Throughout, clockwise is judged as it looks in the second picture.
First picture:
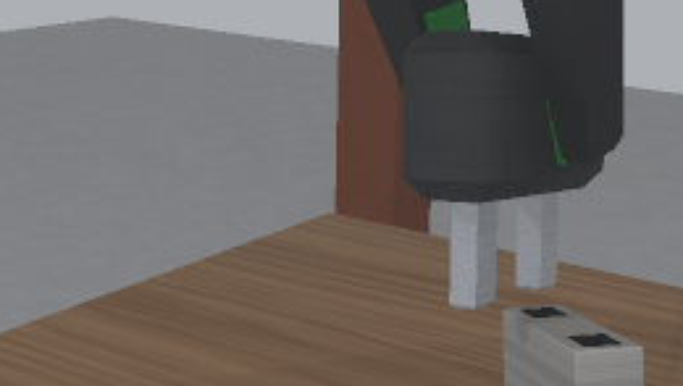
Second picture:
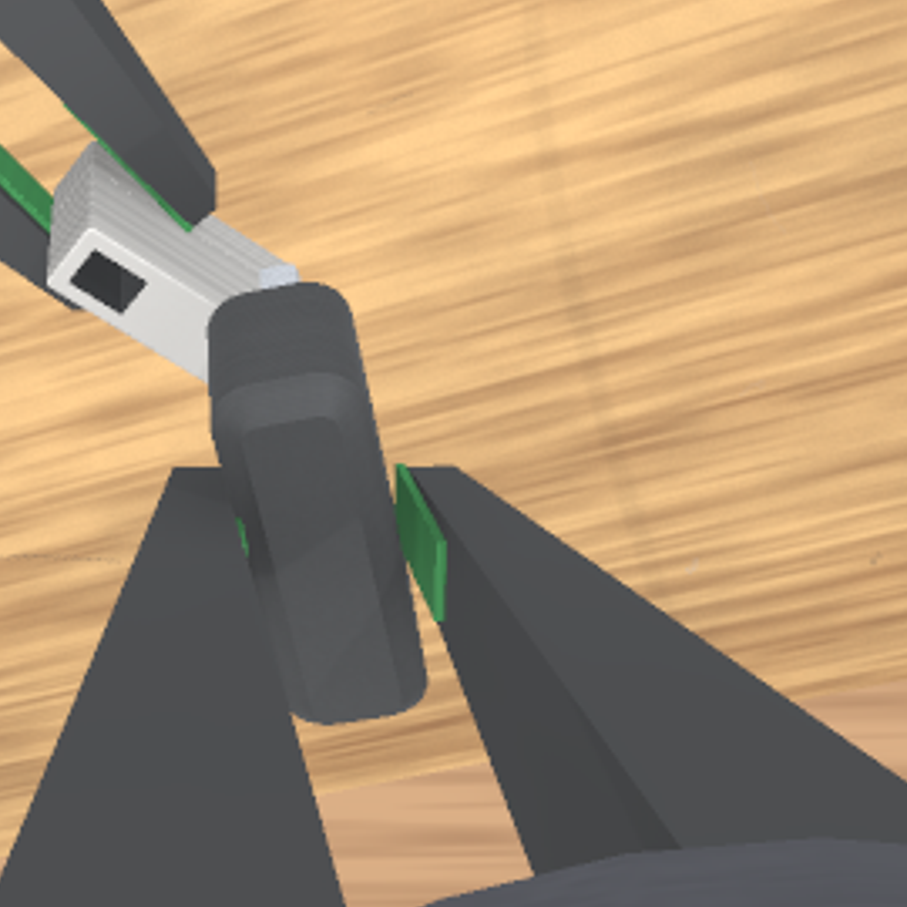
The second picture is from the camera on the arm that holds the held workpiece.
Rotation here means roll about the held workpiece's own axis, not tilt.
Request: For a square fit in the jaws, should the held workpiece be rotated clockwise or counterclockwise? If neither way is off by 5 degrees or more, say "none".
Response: clockwise
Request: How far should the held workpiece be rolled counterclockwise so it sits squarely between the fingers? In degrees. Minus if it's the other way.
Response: -14
